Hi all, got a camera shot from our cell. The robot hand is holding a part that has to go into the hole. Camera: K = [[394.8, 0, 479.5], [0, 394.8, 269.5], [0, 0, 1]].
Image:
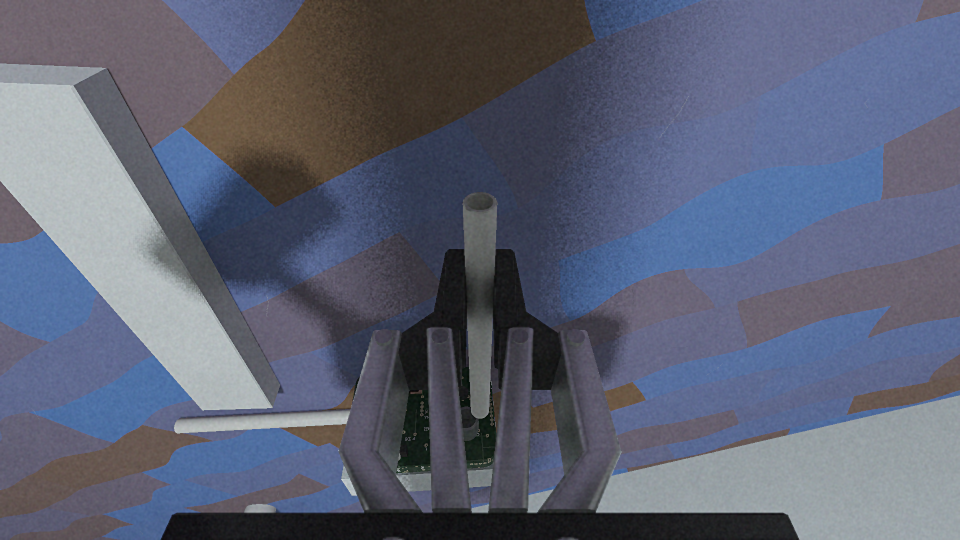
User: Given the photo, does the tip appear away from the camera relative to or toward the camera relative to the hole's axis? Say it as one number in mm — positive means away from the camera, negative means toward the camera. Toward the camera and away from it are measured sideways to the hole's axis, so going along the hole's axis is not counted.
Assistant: 2.6

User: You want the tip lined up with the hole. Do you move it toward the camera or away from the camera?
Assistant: toward

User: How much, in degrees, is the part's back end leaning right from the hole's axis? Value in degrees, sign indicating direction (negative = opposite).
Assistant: -1

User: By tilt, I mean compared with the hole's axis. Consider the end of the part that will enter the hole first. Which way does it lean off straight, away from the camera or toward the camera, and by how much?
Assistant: Away from the camera, 3°

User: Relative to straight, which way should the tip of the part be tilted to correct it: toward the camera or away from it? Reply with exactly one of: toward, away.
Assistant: toward

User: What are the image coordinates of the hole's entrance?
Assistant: (465, 418)

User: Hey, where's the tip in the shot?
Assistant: (480, 409)

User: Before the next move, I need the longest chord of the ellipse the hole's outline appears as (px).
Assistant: 20 px

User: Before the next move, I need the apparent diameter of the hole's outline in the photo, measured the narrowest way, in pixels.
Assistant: 19 px

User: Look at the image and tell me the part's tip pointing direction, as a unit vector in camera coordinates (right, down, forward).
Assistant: [0.00, 0.68, 0.73]

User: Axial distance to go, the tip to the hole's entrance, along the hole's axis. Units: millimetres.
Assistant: 4.1 mm

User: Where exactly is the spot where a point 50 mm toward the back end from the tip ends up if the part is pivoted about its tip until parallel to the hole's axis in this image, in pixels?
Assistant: (481, 354)

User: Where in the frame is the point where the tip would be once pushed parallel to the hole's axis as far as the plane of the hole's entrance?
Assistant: (479, 413)
